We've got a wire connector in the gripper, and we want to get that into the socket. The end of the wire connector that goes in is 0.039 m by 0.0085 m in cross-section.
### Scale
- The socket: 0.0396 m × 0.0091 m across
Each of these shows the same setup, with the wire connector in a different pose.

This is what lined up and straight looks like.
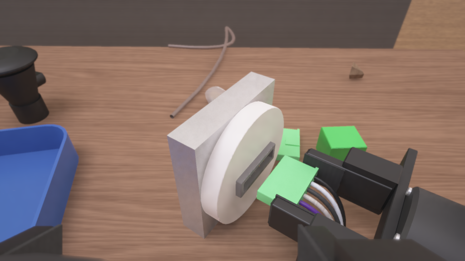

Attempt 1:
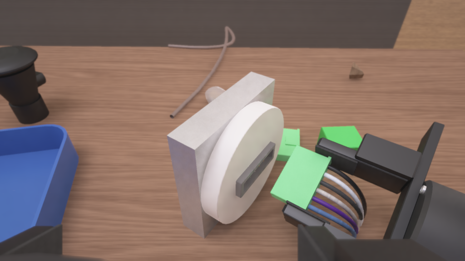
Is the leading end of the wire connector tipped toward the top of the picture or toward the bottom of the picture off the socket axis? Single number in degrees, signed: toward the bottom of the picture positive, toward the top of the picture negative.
0

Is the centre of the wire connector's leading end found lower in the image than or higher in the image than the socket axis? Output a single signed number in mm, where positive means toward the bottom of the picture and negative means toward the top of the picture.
-7.2
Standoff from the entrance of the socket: 14.6 mm

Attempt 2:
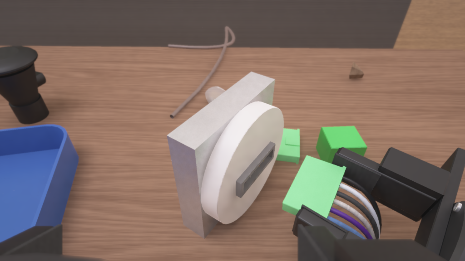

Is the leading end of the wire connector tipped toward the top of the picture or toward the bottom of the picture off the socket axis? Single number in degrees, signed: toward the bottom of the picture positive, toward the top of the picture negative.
4

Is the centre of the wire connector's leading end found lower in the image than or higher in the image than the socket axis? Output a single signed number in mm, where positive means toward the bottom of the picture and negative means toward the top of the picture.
-3.4
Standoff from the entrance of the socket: 27.2 mm

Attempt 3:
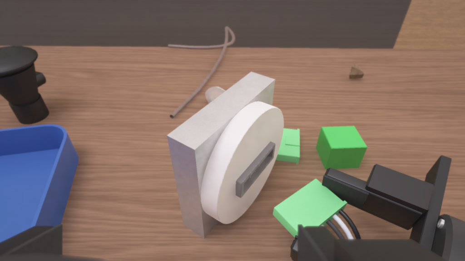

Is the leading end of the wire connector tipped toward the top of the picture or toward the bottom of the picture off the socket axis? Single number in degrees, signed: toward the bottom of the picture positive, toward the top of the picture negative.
-16

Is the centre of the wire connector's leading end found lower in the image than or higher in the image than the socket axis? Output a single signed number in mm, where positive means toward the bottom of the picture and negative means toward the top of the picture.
5.1
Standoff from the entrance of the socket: 28.6 mm

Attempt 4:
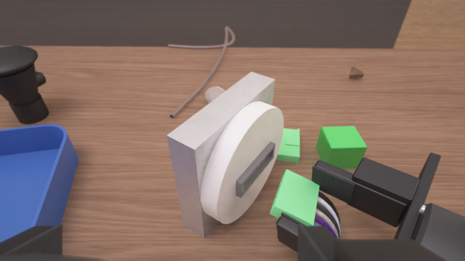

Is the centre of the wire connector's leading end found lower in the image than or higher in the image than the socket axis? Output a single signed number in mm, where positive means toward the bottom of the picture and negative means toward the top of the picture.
6.3
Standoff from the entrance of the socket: 18.4 mm

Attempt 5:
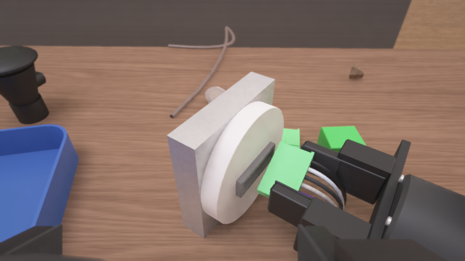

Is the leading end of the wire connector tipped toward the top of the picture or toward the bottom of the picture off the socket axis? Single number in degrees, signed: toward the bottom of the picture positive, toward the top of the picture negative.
3

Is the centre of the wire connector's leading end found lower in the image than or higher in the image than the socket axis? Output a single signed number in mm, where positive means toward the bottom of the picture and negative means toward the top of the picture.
-4.8
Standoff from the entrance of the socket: 4.4 mm

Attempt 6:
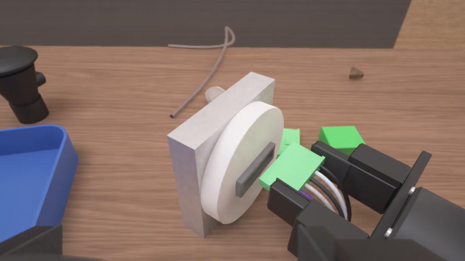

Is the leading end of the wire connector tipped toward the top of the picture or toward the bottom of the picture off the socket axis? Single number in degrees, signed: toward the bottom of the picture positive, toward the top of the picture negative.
-7

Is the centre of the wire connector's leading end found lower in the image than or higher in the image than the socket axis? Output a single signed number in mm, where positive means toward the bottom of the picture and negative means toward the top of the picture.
-9.8
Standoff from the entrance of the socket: 8.2 mm

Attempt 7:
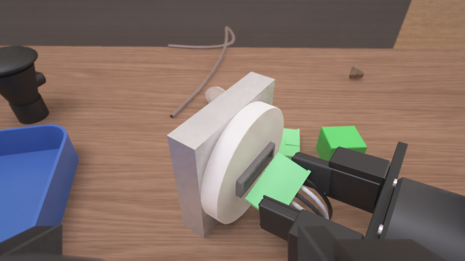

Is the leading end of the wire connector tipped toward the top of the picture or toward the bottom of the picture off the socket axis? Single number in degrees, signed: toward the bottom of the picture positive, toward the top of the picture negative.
-9

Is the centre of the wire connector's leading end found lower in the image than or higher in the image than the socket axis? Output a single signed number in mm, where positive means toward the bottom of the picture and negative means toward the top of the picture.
3.0
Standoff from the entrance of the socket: 4.5 mm
